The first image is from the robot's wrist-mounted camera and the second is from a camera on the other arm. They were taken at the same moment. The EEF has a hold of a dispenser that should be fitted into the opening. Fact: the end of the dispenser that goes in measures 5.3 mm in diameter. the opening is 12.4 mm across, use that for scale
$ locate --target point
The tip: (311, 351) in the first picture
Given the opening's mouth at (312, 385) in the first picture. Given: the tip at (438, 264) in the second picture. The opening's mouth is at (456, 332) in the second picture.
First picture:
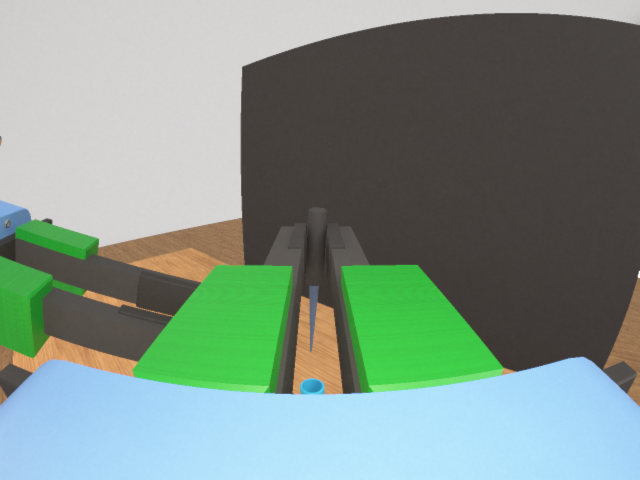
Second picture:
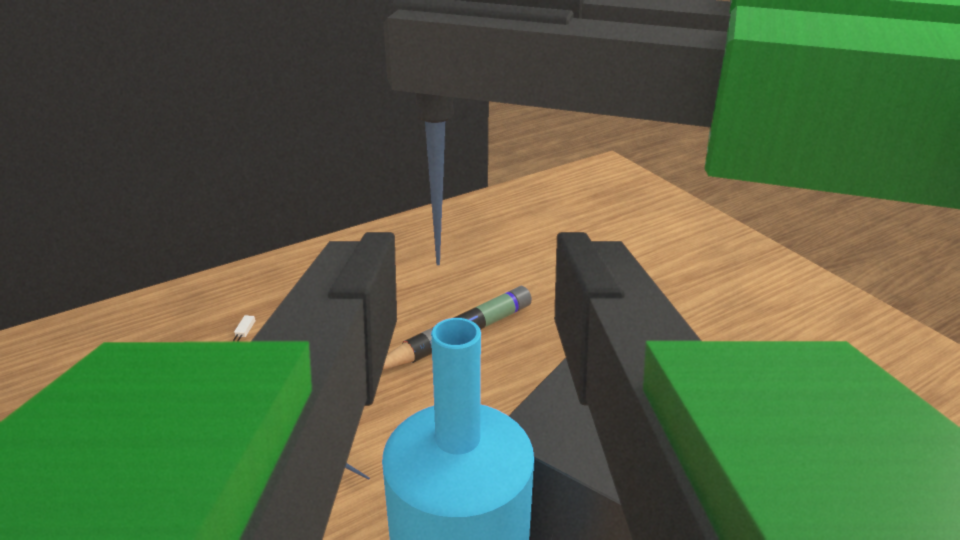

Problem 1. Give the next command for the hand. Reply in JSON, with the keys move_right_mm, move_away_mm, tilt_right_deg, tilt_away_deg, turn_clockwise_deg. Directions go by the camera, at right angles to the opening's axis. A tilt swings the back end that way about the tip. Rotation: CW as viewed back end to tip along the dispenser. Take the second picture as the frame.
{"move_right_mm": 4.7, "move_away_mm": -0.8, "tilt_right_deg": 0, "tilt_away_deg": -2, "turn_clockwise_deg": 0}

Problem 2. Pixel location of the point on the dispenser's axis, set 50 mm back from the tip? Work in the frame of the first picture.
(314, 272)

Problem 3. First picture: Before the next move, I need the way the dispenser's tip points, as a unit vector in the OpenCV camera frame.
[-0.05, 0.96, 0.26]

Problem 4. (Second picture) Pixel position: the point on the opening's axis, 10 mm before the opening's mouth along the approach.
(455, 305)

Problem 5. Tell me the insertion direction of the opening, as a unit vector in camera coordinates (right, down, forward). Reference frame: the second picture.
[-0.01, 0.83, 0.56]

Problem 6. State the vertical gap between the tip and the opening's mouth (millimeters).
23.9 mm

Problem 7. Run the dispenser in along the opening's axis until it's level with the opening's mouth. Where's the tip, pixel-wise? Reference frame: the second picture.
(440, 330)

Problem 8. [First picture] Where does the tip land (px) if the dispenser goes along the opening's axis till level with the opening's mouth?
(311, 380)
